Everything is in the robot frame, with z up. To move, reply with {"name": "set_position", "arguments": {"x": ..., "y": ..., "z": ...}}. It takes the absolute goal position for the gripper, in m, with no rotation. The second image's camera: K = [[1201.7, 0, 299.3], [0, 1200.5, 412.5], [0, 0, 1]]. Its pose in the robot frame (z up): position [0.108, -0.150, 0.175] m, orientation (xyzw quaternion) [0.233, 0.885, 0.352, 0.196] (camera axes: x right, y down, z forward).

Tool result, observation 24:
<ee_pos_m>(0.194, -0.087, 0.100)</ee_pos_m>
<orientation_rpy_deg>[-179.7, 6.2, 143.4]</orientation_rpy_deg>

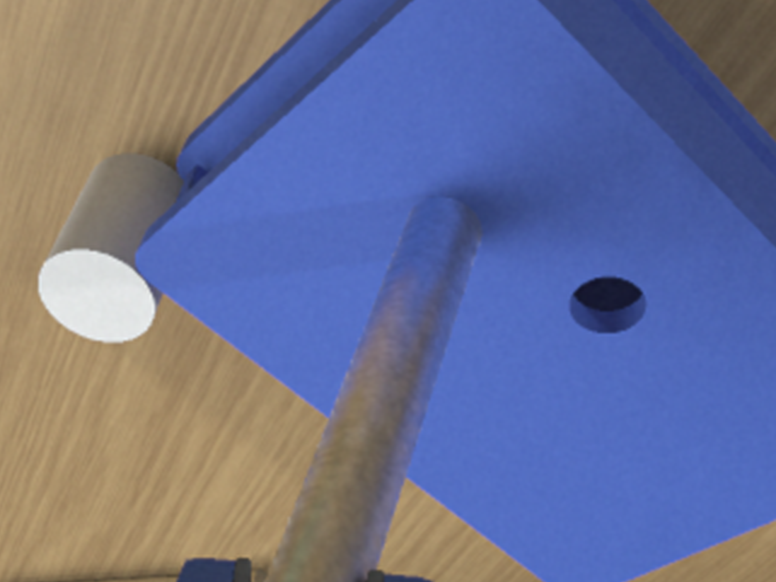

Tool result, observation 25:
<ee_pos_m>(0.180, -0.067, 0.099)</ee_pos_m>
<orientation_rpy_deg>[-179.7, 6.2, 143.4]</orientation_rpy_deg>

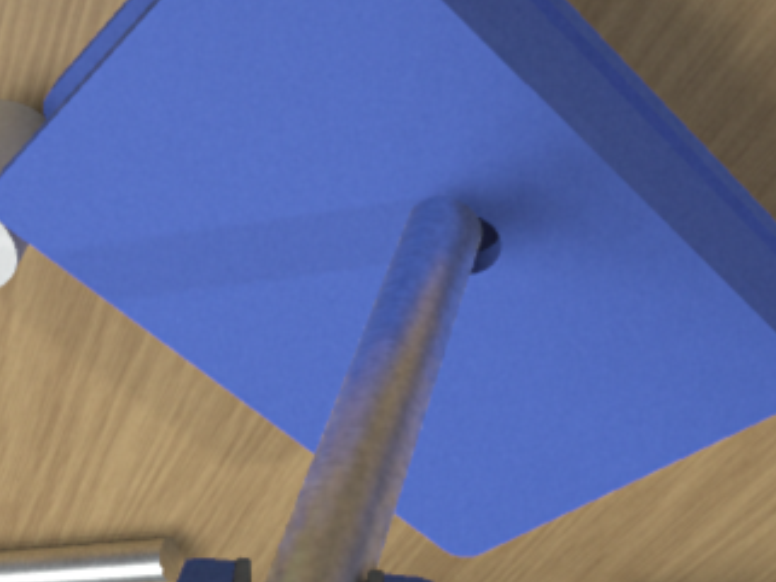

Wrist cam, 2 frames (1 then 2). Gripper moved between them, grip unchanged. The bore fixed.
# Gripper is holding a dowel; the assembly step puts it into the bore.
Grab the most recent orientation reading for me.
[-179.7, 6.2, 143.4]

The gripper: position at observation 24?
(0.194, -0.087, 0.100)

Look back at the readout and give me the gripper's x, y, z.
(0.180, -0.067, 0.099)

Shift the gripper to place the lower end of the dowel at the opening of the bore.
{"name": "set_position", "arguments": {"x": 0.179, "y": -0.063, "z": 0.098}}
